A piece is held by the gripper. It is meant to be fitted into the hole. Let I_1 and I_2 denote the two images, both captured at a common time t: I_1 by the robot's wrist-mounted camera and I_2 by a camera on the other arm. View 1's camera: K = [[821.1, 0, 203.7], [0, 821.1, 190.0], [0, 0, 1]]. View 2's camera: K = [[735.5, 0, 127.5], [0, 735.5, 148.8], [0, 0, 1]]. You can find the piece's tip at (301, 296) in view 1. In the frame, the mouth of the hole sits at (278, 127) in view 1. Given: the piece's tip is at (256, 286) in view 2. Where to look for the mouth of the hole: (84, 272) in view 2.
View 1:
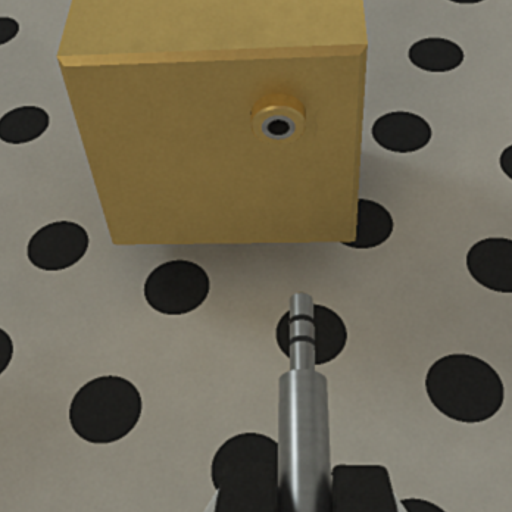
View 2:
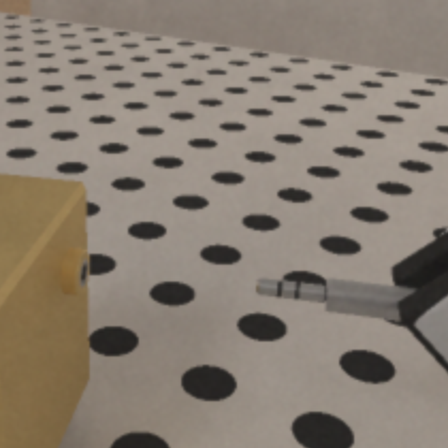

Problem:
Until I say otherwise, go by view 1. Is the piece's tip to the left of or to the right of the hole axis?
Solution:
Right
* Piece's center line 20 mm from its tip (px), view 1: (303, 421)
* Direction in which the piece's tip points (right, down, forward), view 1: [0.06, -0.75, 0.65]
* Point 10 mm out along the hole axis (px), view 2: (129, 278)
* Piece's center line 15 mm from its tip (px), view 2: (331, 295)
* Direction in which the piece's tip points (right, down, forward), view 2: [-0.97, -0.08, 0.22]
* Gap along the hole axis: 36 mm
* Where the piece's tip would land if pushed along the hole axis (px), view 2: (88, 265)
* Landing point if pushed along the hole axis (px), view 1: (297, 126)
